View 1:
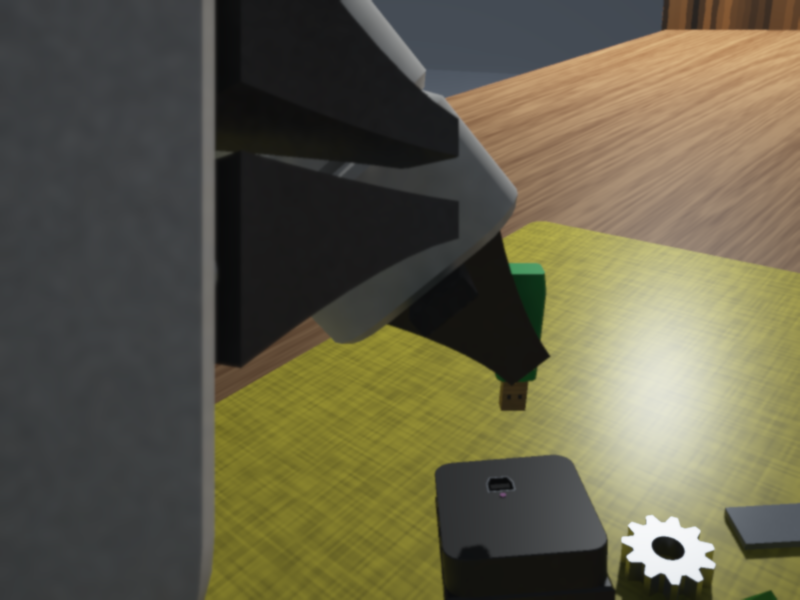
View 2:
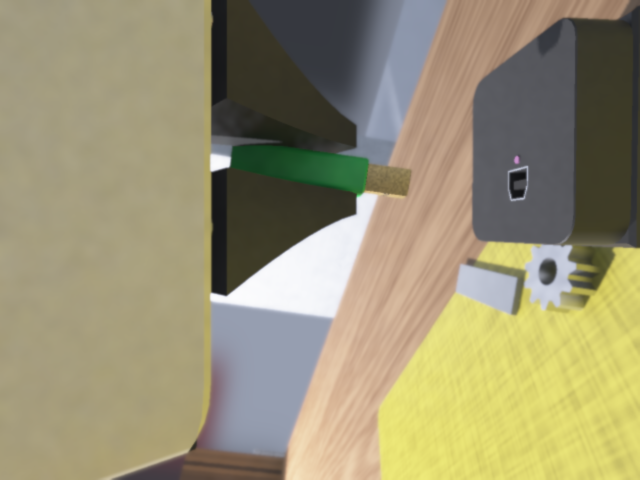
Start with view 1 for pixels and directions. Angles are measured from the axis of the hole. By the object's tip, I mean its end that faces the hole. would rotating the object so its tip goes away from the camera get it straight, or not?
no
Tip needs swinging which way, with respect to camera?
Toward the camera.
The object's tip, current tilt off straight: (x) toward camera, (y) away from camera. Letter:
y
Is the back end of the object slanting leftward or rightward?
It slants rightward.
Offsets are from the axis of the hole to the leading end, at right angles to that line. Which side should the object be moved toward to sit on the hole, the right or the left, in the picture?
left
